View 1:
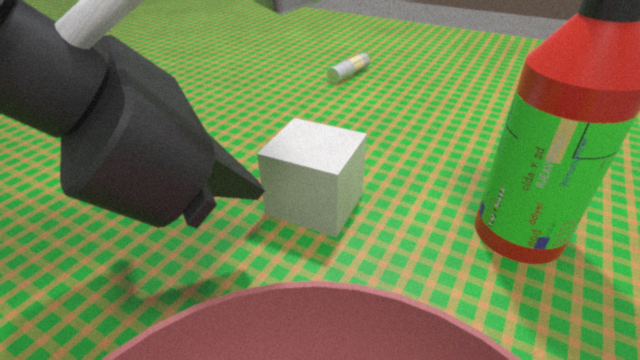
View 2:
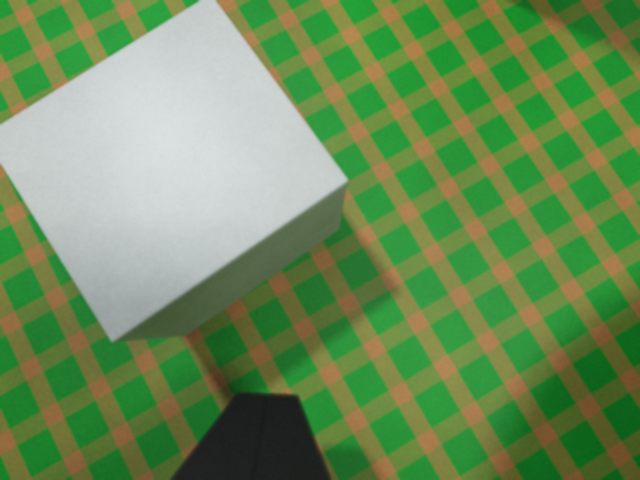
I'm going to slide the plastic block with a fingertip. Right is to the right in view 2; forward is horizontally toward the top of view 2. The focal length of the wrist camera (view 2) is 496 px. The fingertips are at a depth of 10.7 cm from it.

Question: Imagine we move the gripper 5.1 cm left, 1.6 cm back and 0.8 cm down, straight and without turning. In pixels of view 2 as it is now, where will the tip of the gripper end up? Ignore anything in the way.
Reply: (44, 469)

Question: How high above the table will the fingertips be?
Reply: 4.4 cm

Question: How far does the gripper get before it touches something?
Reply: All the way

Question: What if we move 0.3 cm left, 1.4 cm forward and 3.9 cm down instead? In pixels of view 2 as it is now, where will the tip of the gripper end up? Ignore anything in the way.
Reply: (271, 334)
